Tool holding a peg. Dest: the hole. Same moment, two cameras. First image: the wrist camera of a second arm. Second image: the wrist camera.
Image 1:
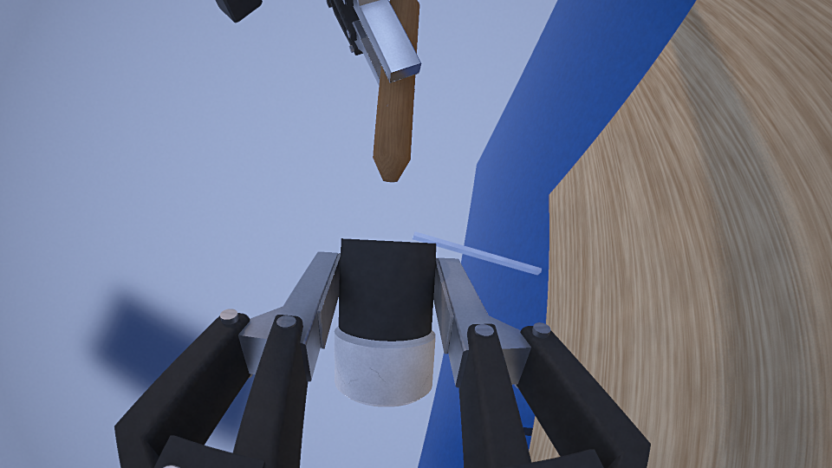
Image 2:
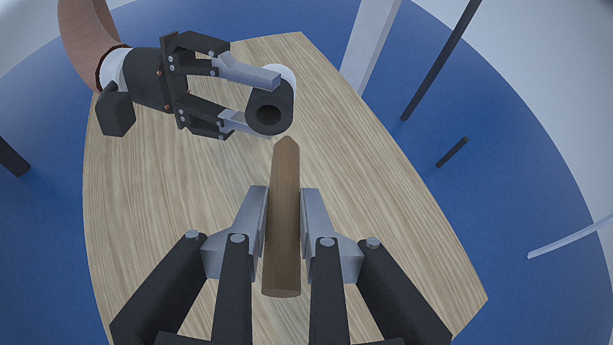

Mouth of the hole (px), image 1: [388, 240]
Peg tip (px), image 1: [390, 180]
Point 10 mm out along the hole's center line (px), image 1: [390, 212]
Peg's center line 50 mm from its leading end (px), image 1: [398, 70]
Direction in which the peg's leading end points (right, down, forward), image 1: [-0.05, 1.00, -0.02]
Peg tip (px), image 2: [286, 139]
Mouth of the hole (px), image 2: [268, 116]
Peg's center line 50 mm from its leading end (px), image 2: [283, 209]
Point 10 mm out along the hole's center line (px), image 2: [267, 125]
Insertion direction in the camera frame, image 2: [-0.02, -0.74, 0.67]
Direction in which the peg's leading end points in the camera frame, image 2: [-0.02, -0.74, 0.67]
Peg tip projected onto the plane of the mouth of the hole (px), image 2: [288, 117]
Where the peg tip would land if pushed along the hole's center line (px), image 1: [386, 240]
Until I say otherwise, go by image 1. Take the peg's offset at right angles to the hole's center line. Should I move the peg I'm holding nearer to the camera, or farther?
I should move it nearer.
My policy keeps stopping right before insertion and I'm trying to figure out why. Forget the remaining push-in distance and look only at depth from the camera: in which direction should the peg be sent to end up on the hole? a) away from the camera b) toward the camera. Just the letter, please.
b
